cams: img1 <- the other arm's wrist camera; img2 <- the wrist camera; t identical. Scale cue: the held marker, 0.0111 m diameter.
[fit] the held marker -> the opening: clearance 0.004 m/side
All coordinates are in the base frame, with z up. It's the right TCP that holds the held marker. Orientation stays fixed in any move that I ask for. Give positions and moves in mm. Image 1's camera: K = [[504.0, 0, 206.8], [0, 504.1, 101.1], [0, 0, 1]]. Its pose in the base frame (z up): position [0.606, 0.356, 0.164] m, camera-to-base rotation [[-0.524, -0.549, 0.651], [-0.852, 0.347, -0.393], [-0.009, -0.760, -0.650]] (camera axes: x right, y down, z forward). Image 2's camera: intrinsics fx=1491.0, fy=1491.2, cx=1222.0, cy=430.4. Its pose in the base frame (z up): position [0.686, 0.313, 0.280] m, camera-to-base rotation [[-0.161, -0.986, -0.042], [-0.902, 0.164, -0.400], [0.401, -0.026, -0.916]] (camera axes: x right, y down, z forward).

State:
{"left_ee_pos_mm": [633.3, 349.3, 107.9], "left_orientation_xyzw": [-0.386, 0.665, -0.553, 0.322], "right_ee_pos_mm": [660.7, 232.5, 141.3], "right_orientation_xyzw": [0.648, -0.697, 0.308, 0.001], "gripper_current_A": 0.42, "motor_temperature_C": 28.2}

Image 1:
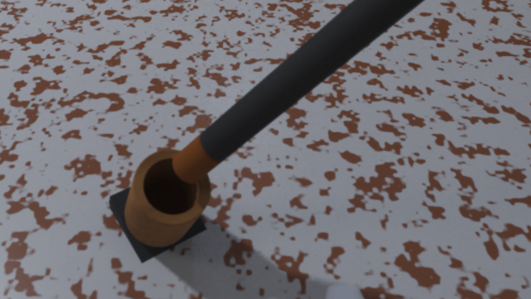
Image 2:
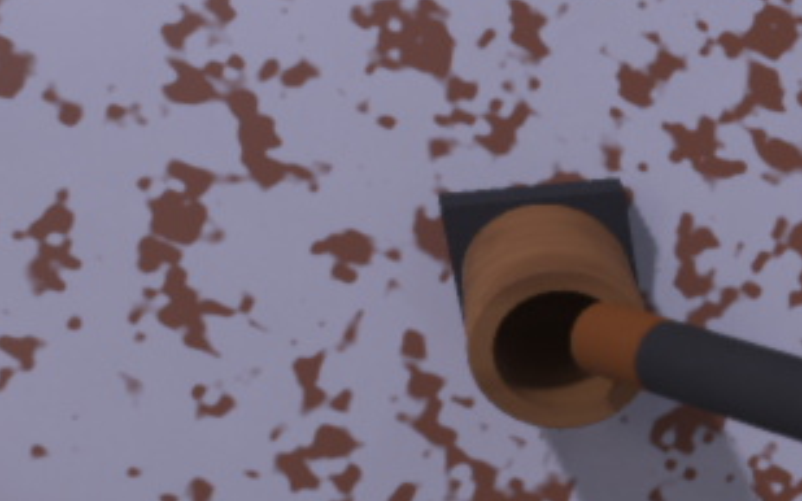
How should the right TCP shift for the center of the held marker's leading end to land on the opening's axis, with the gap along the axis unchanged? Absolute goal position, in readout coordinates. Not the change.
[658.5, 237.7, 140.3]
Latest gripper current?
0.42 A
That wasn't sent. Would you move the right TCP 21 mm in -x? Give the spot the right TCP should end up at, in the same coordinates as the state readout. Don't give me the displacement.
[639.7, 232.5, 141.3]
